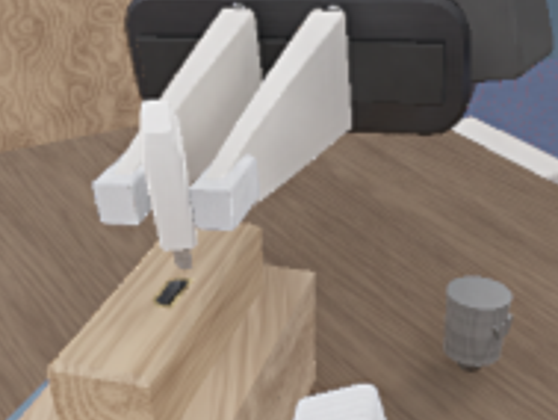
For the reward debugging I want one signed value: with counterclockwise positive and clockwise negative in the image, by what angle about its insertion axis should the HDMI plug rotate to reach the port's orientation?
-24°
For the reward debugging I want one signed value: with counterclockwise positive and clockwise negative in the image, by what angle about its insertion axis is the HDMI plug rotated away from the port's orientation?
24°
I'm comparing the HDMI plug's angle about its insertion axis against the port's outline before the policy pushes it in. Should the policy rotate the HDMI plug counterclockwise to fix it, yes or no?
No.
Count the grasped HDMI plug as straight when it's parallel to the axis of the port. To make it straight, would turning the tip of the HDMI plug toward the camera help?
Yes
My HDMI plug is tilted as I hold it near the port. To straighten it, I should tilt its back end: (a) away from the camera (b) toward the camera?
a
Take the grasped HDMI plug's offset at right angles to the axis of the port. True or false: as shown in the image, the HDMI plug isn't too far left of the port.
True
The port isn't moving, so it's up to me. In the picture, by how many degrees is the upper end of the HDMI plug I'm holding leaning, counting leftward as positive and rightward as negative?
4°
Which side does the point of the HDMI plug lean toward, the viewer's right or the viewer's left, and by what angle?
The viewer's right, 4°
